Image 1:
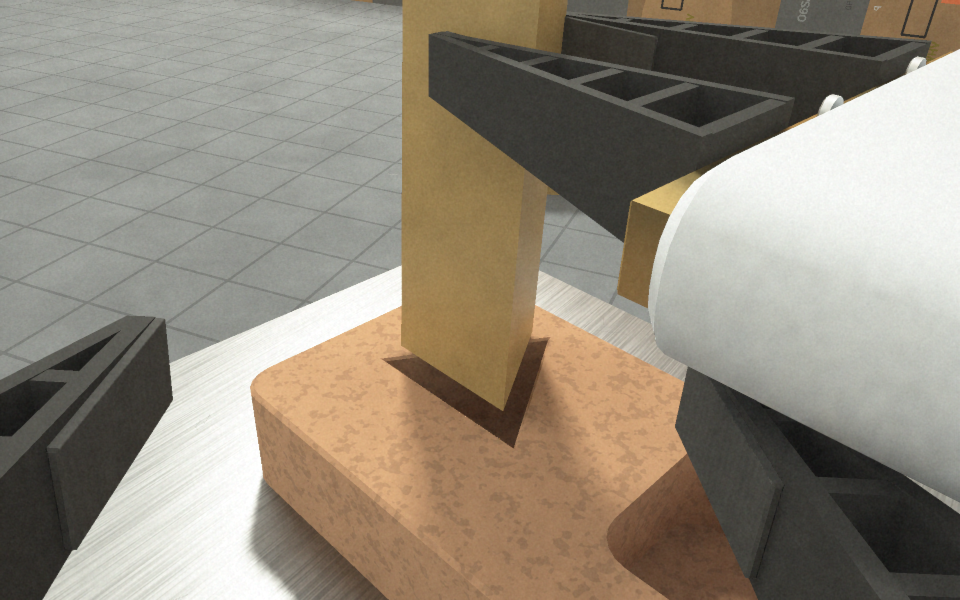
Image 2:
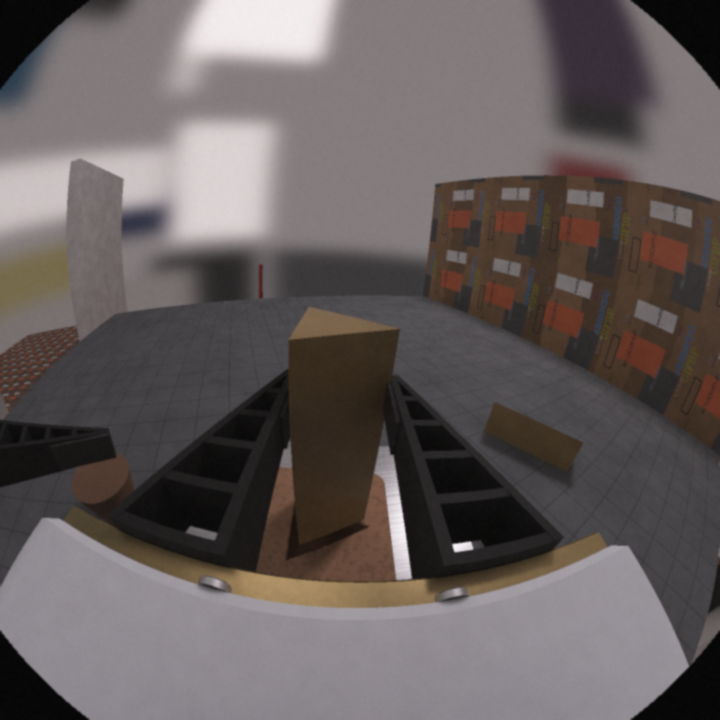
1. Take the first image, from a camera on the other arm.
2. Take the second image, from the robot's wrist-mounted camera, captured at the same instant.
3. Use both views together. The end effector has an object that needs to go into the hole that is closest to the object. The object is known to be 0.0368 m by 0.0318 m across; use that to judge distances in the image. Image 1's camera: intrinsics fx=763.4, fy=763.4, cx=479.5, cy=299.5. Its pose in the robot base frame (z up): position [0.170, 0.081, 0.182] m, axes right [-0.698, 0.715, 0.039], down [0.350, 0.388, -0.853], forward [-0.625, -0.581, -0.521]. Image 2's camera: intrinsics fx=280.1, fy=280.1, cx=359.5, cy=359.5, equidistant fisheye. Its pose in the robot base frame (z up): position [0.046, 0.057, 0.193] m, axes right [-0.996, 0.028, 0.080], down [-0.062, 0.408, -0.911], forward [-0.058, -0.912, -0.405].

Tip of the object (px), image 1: (478, 360)
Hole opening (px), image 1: (482, 377)
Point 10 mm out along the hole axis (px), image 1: (483, 345)
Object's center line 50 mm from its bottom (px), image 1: (490, 178)
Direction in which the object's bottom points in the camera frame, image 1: [-0.06, 0.86, 0.50]
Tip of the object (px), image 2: (323, 517)
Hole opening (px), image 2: (317, 524)
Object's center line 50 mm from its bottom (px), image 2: (326, 448)
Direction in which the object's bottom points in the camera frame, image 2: [-0.10, 0.91, 0.40]
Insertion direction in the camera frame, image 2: [-0.08, 0.91, 0.41]
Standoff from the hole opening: 0.15 cm
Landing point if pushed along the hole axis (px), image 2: (323, 518)
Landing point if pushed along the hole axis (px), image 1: (478, 365)
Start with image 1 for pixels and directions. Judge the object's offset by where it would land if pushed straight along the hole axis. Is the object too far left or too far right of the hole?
left
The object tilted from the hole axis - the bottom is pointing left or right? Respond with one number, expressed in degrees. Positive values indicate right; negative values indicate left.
-1
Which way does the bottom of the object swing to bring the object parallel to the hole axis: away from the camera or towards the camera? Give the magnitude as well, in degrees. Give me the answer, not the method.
Away, 1 degree
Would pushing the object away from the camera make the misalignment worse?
Yes
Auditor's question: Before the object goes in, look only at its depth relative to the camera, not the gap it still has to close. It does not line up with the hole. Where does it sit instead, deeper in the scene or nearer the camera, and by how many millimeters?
Deeper in the scene, 5.2 mm
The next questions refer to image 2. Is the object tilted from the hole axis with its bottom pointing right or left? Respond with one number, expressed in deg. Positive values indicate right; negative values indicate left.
-1
